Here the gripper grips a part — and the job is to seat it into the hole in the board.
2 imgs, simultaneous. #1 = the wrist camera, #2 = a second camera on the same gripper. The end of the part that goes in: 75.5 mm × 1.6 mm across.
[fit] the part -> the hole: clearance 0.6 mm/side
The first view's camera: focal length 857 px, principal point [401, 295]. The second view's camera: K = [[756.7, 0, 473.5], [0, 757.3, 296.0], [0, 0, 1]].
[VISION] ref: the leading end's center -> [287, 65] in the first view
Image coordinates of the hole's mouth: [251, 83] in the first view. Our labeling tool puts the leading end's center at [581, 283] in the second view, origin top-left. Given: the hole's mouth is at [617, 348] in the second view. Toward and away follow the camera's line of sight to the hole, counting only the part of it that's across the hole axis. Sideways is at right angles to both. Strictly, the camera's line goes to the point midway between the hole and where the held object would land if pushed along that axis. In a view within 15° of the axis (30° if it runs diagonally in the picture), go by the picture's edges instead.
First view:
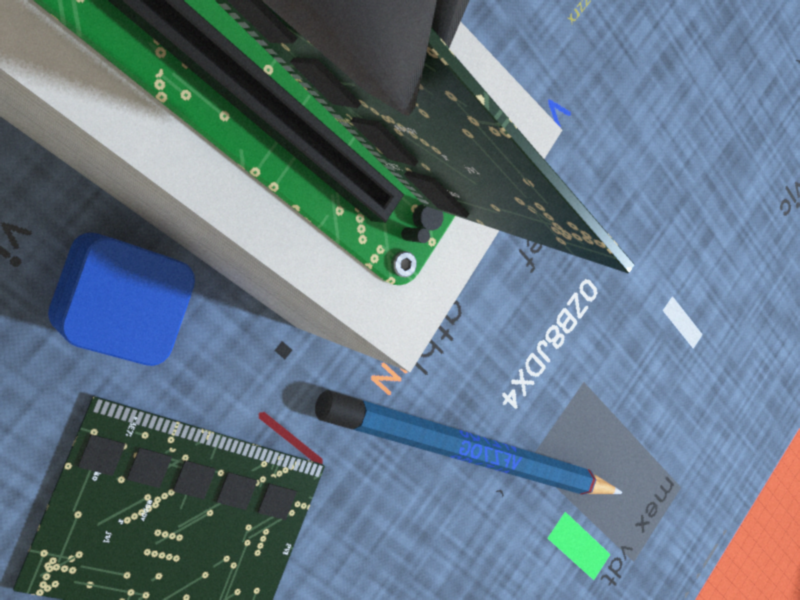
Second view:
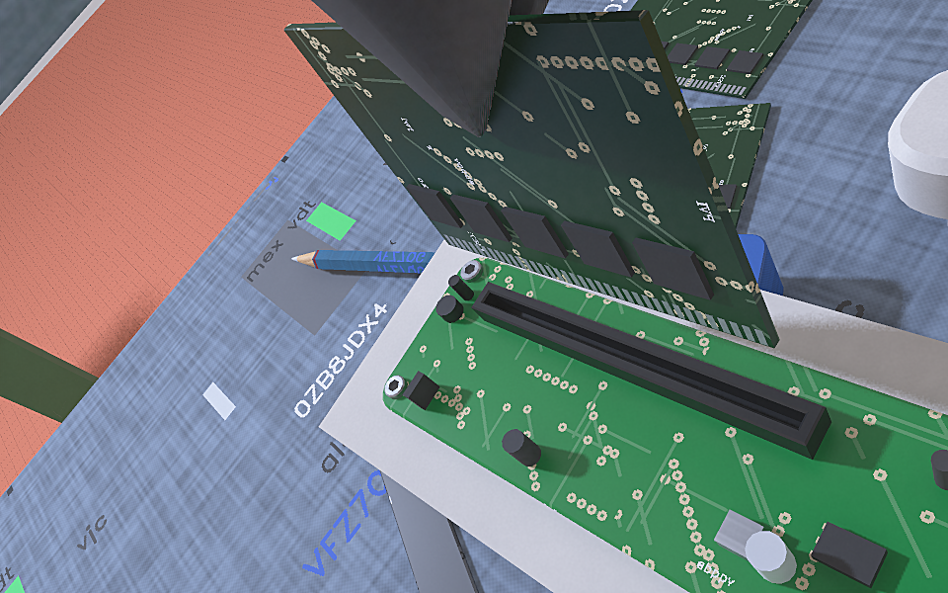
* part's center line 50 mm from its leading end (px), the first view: [442, 78]
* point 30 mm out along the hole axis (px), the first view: [312, 66]
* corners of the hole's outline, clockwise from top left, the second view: [490, 291], [802, 412], [795, 426], [483, 301]
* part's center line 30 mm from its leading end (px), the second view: [504, 162]
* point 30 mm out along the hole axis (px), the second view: [556, 270]
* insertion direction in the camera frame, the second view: [0.49, 0.50, 0.71]
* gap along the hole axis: 25.1 mm
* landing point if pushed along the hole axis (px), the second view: [629, 347]
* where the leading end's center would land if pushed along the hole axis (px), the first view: [238, 79]
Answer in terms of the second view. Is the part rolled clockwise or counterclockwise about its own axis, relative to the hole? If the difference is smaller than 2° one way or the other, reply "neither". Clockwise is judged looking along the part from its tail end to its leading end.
neither
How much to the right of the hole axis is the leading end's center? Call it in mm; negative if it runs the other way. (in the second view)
2.1
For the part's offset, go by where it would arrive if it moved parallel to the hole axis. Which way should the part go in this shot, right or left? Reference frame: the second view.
It should go left.
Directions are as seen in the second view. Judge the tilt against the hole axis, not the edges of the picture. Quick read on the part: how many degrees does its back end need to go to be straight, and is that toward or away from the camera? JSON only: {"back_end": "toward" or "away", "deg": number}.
{"back_end": "toward", "deg": 7.1}
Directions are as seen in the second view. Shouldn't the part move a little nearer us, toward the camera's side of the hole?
No
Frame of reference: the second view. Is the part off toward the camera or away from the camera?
toward the camera
